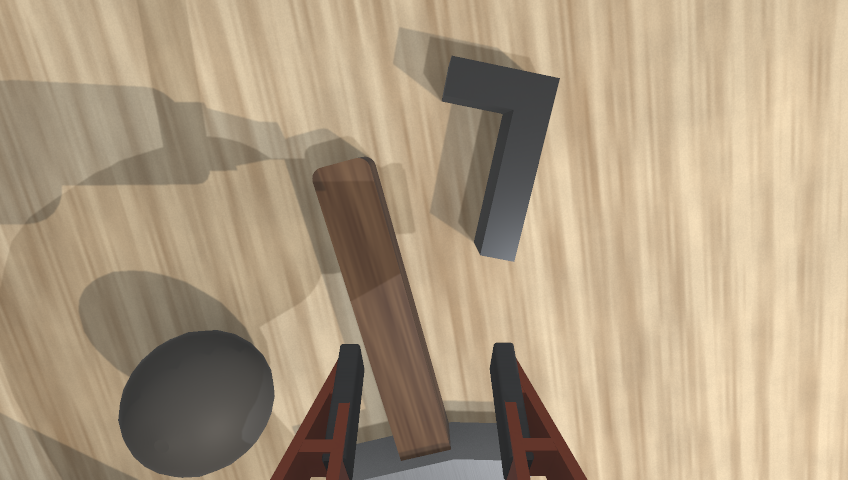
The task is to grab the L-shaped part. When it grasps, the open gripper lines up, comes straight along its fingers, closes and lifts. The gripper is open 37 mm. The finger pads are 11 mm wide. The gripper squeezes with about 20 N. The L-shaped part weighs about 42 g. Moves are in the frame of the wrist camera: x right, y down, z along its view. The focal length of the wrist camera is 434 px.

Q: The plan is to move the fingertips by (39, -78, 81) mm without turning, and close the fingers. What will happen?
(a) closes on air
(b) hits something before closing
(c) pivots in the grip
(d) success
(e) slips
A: d

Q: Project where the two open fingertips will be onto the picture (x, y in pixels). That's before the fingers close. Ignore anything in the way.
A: (469, 145) and (547, 144)

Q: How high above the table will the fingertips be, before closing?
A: 5 mm
